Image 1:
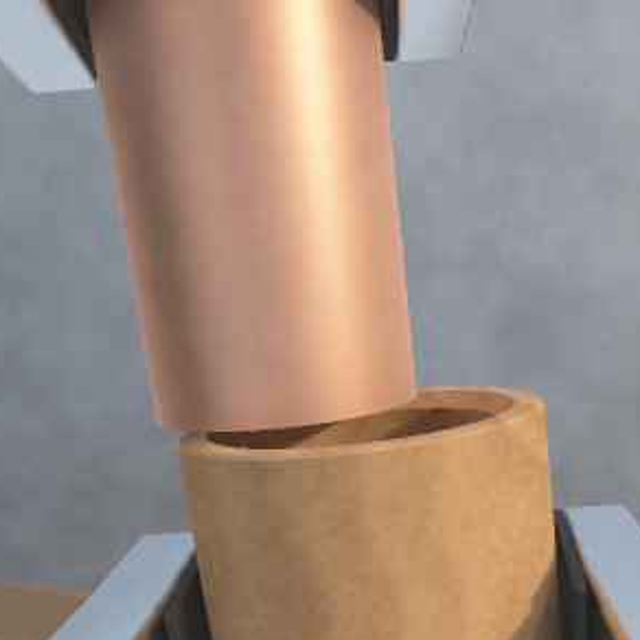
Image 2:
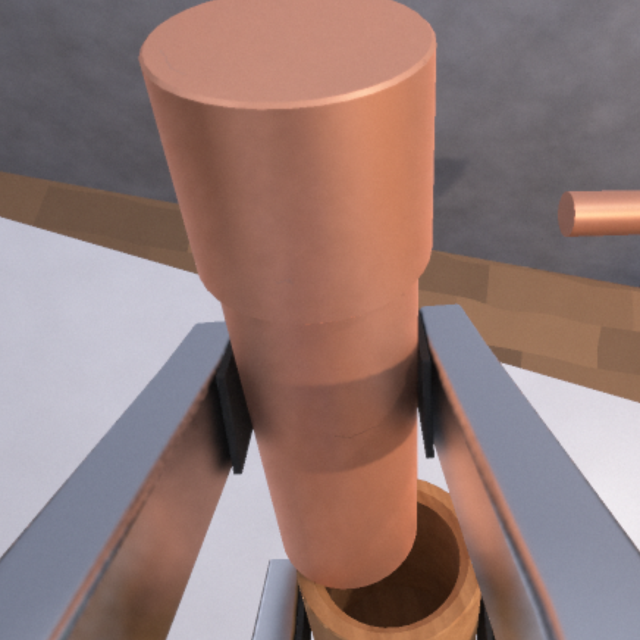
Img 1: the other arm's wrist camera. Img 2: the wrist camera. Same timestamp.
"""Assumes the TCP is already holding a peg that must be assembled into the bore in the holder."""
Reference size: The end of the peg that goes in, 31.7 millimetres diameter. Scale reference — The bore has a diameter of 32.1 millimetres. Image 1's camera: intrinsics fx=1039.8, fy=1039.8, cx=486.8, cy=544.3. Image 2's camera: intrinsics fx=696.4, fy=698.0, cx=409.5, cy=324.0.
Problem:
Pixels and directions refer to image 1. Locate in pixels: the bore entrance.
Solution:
(362, 416)

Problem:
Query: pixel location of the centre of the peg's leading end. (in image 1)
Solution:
(289, 406)

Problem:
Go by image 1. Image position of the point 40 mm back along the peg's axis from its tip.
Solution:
(242, 54)

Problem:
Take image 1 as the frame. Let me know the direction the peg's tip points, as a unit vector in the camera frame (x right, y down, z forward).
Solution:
[0.08, 0.95, 0.29]

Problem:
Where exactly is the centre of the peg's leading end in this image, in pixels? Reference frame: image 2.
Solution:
(349, 523)

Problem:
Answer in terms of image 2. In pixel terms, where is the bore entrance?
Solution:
(390, 553)

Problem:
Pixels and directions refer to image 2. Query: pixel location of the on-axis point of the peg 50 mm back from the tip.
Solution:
(332, 381)

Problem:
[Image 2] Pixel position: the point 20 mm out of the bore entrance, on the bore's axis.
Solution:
(386, 505)

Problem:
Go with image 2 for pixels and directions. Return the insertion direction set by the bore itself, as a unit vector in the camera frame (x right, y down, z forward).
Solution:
[0.02, 0.73, 0.69]

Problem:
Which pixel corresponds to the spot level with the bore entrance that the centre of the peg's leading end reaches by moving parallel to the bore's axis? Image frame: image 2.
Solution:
(349, 526)

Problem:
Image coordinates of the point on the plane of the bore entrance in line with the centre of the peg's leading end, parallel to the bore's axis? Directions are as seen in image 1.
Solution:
(290, 414)

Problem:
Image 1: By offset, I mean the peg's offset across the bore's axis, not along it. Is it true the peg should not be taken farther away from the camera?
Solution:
Yes

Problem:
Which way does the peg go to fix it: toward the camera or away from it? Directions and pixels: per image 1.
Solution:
Toward the camera, 8 mm.

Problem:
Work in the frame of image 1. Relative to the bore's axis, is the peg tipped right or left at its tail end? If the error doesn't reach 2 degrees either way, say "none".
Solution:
none

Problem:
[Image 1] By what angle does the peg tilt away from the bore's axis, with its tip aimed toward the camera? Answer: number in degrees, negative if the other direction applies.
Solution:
-1

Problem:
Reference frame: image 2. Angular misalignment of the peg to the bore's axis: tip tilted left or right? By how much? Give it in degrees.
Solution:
left, 1 degree
